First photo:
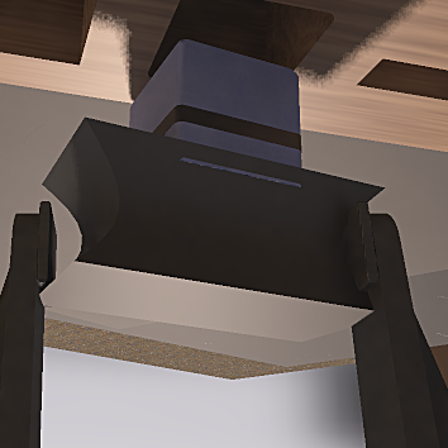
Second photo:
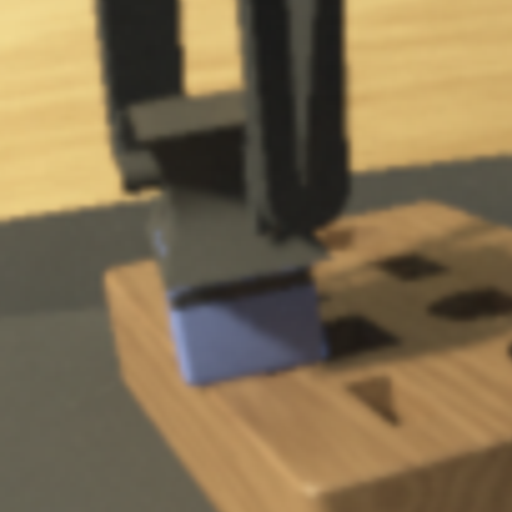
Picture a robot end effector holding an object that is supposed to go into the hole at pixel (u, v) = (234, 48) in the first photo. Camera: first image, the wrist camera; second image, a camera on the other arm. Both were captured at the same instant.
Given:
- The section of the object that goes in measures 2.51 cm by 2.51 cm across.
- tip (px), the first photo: (210, 88)
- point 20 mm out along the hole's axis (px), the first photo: (235, 147)
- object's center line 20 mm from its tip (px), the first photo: (208, 179)
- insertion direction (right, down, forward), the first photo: [0.05, -0.95, 0.31]
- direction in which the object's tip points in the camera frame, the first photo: [0.06, -0.95, 0.31]
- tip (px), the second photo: (249, 357)
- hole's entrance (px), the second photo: (315, 342)
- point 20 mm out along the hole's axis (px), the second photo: (299, 236)
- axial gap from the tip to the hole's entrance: 0.02 cm
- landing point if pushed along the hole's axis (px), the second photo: (249, 358)
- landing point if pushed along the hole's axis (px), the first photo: (210, 87)
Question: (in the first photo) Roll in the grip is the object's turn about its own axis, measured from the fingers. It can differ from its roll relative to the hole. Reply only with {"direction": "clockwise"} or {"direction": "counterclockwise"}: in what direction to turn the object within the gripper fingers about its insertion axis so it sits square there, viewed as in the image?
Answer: {"direction": "counterclockwise"}
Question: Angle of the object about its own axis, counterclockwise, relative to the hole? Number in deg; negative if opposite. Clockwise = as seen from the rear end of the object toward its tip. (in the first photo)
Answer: -8
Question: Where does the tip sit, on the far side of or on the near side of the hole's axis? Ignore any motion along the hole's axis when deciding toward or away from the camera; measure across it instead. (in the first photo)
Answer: far side
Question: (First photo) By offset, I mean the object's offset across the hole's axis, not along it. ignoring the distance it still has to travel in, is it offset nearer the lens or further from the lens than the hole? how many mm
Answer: further from the lens, 11.9 mm
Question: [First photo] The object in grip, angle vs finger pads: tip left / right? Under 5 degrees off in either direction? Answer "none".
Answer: none
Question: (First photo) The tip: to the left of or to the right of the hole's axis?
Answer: left
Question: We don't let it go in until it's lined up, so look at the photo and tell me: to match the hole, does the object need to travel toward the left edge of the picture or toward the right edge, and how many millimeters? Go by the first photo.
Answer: Toward the right edge, 4.5 mm
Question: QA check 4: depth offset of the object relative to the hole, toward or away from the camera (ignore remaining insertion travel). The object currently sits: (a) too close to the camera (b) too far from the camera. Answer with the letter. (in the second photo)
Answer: a
